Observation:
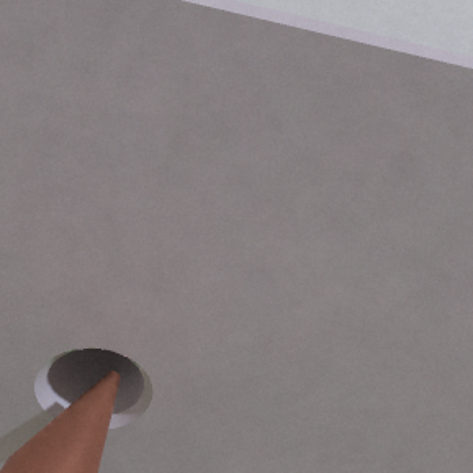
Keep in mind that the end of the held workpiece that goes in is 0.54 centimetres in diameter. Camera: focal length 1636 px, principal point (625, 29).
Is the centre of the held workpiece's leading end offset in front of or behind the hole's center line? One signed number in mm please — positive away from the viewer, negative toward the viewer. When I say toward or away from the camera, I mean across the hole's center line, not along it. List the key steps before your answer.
Tip at (114, 375), hole at (93, 389)
Gap along the axis ≈ 0.3 mm
Pushed straight in, it lands at (115, 371)
Its miss has a component of 20.9 px toward the viewer
Scale that way ≈ 11.7 px/mm
Offset = 20.9 / 11.7 = 1.8 mm
Final answer: -1.8

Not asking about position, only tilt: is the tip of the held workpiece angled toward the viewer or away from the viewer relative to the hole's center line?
toward

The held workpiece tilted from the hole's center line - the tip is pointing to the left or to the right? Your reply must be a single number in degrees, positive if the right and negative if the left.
17
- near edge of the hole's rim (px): (101, 356)
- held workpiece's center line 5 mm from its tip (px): (74, 440)
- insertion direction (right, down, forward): [-0.11, -0.55, 0.83]
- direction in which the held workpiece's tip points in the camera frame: [0.24, -0.61, 0.76]
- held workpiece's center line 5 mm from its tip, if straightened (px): (101, 436)
